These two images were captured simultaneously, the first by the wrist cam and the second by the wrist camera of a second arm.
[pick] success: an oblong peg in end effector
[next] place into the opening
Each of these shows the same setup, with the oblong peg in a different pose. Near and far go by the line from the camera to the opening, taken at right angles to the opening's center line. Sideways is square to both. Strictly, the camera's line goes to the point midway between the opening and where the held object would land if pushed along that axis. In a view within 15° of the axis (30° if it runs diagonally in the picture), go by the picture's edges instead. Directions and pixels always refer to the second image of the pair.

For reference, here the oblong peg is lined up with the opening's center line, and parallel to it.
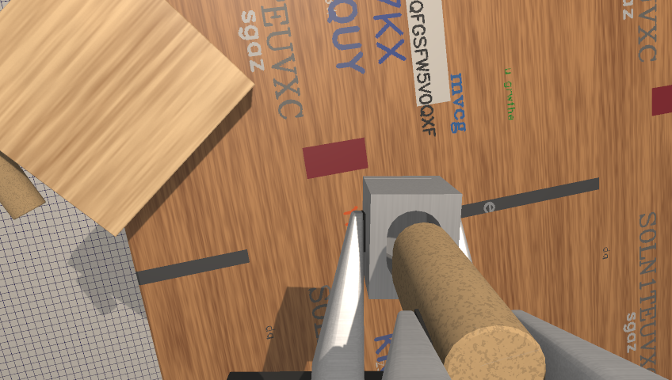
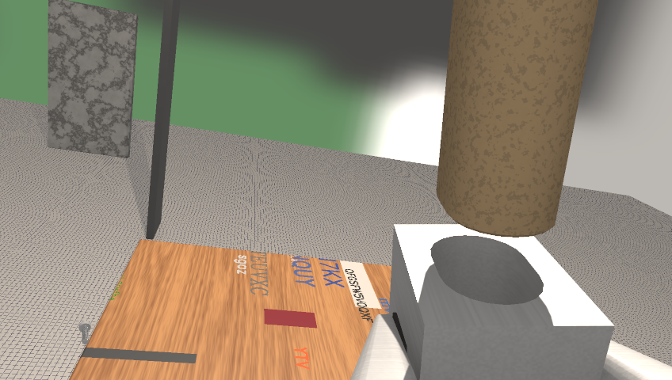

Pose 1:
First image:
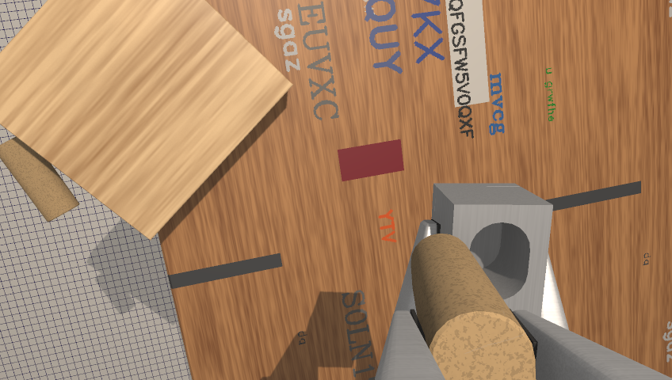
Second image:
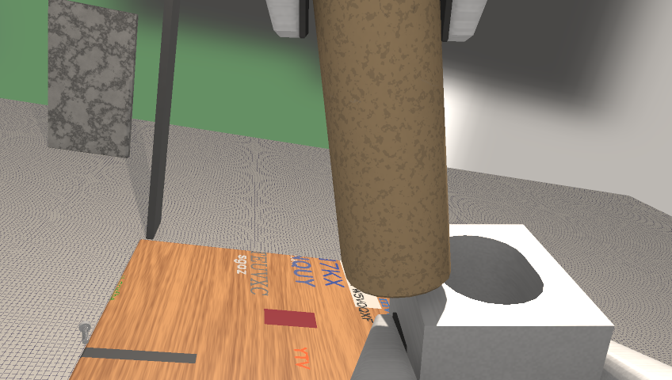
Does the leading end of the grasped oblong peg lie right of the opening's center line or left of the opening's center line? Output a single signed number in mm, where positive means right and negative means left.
-16.3
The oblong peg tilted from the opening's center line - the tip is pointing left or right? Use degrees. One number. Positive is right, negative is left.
7
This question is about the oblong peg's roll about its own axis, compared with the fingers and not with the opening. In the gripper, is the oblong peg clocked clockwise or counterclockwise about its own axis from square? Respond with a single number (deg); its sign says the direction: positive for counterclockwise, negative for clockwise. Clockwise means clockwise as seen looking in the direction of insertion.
5
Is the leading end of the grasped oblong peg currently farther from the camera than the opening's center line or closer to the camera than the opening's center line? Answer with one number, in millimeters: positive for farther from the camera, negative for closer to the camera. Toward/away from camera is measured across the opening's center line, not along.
-7.6
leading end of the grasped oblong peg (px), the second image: (393, 265)
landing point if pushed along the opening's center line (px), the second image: (392, 273)

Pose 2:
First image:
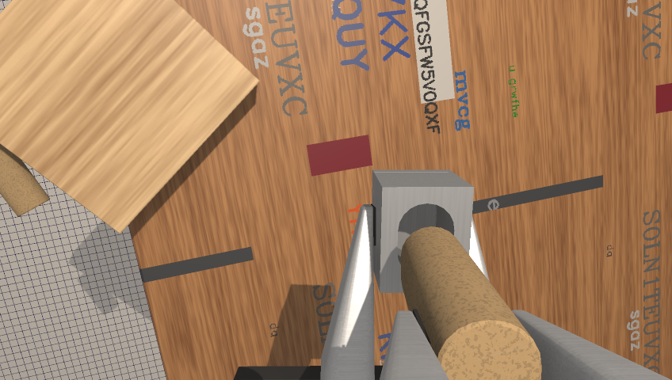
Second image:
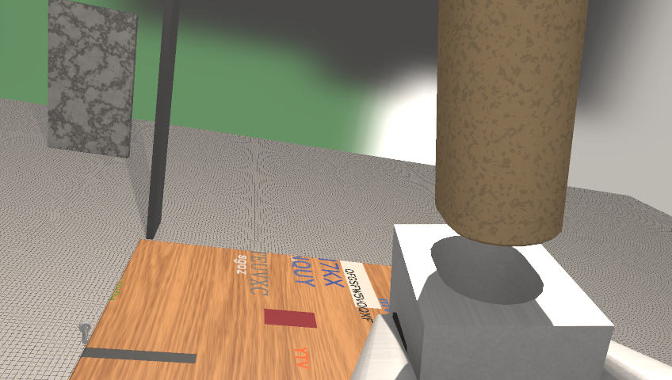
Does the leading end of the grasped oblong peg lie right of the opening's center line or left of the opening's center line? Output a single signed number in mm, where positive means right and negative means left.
0.6
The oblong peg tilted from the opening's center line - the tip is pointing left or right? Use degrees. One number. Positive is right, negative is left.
4
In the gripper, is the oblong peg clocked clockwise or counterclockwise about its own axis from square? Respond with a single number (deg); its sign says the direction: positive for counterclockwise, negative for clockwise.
2
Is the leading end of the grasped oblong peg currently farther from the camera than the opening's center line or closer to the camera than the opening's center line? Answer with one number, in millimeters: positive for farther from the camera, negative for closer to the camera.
-3.9
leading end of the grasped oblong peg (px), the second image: (493, 216)
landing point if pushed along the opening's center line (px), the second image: (485, 276)

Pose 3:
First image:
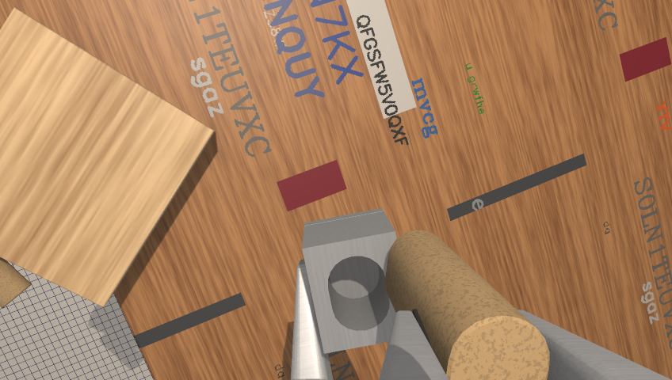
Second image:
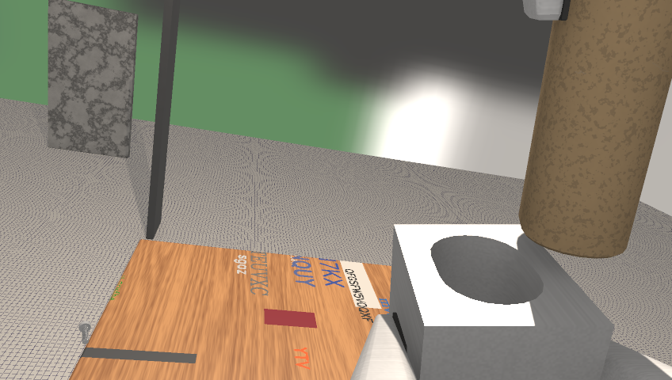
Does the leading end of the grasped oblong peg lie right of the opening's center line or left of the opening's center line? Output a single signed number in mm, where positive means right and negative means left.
13.9
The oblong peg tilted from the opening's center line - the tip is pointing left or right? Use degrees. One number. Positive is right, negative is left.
-1
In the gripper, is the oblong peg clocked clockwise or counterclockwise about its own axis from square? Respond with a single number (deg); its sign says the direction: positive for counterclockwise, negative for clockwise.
-6
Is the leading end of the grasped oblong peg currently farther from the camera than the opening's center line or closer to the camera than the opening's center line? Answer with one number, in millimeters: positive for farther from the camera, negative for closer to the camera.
13.6
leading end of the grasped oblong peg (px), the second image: (567, 230)
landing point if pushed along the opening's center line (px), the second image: (563, 249)
